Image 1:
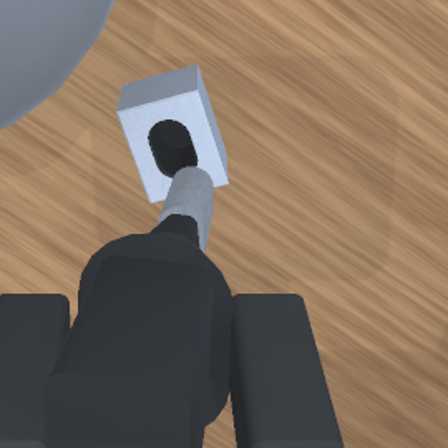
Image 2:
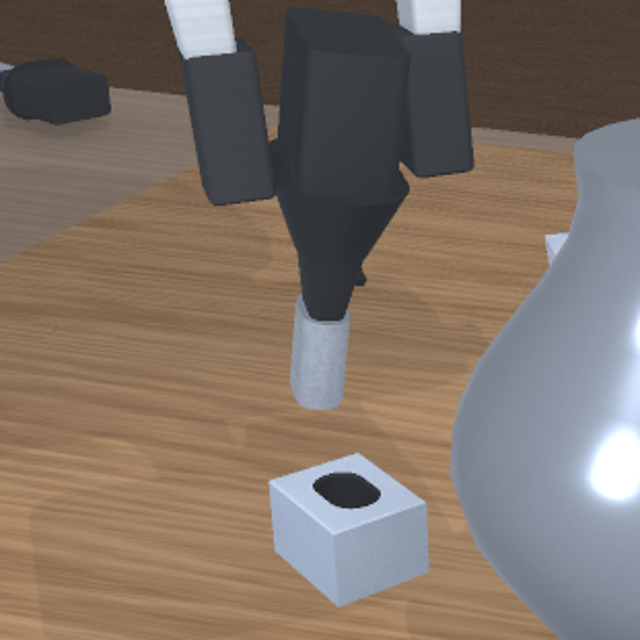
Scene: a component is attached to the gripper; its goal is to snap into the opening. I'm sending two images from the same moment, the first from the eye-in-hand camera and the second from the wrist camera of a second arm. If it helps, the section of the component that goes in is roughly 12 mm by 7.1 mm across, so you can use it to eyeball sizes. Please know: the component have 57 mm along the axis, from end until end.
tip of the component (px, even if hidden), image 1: (192, 197)
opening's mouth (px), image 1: (173, 149)
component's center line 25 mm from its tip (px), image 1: (169, 281)
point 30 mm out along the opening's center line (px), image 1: (167, 242)
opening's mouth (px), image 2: (346, 489)
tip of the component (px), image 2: (315, 391)
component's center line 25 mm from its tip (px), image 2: (328, 244)
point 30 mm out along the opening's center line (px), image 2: (335, 320)
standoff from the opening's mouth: 18.9 mm
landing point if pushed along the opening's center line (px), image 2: (323, 497)
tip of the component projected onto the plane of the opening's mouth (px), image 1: (193, 144)
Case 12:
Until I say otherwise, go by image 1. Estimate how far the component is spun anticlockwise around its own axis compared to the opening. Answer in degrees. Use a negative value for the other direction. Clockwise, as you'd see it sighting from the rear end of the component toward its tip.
-18
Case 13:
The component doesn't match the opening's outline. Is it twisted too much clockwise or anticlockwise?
clockwise
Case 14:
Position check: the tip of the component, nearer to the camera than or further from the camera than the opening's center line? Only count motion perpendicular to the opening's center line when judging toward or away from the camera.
nearer
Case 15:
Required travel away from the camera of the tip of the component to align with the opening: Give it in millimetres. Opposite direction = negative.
1.4
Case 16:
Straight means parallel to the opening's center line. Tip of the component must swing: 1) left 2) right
1
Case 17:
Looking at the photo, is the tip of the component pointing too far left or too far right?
It's pointing too far right.
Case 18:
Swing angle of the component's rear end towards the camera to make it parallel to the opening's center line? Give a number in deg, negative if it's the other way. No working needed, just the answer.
-5
